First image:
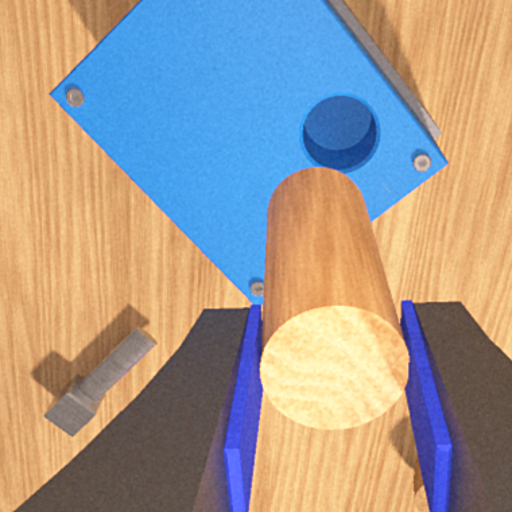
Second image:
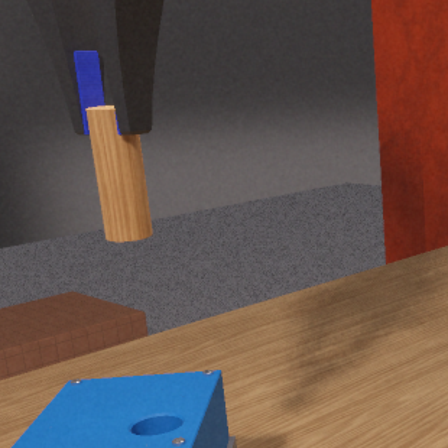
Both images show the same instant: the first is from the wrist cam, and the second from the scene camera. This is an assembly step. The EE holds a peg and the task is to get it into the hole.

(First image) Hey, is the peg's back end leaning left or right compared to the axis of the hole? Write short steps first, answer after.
Tip at x=316, y=214
30 mm back along its center line: x=325, y=294
If it were straight, that would be at x=316, y=288
The difference has a component of 9.0 px right
At about 7.05 px/mm, that's 9.0 / 7.05 = 1.3 mm
Its back end leans asin(1.3 / 30) = 2° that way, so its tip points left
Answer: right
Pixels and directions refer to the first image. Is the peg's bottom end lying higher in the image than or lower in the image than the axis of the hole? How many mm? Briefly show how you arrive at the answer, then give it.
Tip at x=316, y=214, hole at x=339, y=134
Gap along the axis ≈ 76.7 mm
Pushed straight in, it lands at x=315, y=118
Its miss has a component of 15.6 px up in the image
Scale that way ≈ 3.64 px/mm
Offset = 15.6 / 3.64 = 4.3 mm
Answer: higher, 4.3 mm
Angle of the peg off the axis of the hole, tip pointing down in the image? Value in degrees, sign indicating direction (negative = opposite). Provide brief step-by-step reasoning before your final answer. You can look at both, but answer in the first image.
Tip at x=316, y=214
30 mm back along its center line: x=325, y=294
If it were straight, that would be at x=316, y=288
The difference has a component of 6.0 px down in the image
At about 6.33 px/mm, that's 6.0 / 6.33 = 0.9 mm
Its back end leans asin(0.9 / 30) = 2° that way, so its tip points up in the image
Answer: -2
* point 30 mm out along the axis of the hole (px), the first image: x=343, y=164
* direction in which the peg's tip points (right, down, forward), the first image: [0.00, -0.49, 0.87]
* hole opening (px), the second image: x=156, y=423
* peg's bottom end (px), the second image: x=129, y=236
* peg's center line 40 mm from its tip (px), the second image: x=114, y=132
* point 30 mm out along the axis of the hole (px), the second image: x=146, y=354
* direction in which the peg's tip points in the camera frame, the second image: [0.04, 0.94, 0.33]
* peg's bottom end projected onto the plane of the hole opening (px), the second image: x=155, y=416
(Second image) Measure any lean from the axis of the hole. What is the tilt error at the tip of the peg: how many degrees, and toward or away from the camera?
3° away from the camera
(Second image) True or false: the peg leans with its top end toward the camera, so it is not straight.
True
